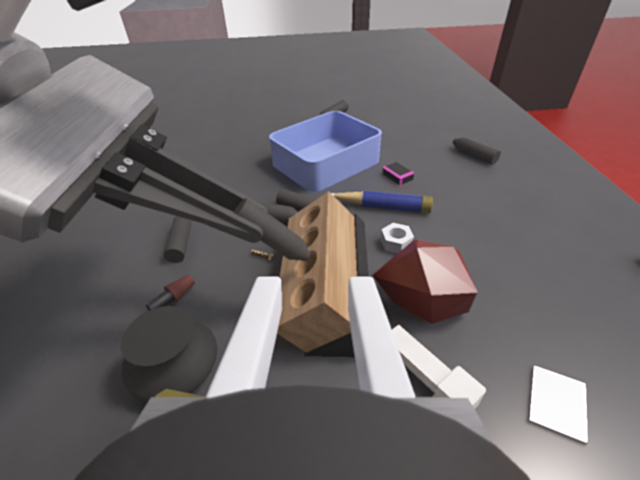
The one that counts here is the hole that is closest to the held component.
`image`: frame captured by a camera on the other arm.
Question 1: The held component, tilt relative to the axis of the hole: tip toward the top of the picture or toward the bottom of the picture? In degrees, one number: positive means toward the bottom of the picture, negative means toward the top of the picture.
-4
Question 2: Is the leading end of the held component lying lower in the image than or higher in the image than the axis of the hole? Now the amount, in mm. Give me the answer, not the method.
Higher, 4 mm
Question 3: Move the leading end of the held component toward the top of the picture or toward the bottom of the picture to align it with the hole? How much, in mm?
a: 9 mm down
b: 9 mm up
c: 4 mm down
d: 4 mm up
c
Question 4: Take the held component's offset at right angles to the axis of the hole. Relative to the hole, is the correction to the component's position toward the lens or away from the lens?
Away from the lens
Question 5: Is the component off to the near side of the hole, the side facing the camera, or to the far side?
near
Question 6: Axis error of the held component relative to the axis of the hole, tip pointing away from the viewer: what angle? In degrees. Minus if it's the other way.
-6
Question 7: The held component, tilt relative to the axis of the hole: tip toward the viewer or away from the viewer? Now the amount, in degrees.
Toward, 6°
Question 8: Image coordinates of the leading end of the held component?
(306, 257)
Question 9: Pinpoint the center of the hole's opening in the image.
(305, 263)
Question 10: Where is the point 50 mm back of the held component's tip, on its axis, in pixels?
(250, 217)
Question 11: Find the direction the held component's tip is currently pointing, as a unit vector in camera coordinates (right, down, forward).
[0.74, 0.55, 0.39]
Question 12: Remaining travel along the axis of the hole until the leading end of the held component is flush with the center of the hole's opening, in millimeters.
5 mm
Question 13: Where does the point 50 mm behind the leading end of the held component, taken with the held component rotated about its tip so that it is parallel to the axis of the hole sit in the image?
(255, 214)
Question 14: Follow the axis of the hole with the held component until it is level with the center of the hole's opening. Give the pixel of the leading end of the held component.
(311, 261)
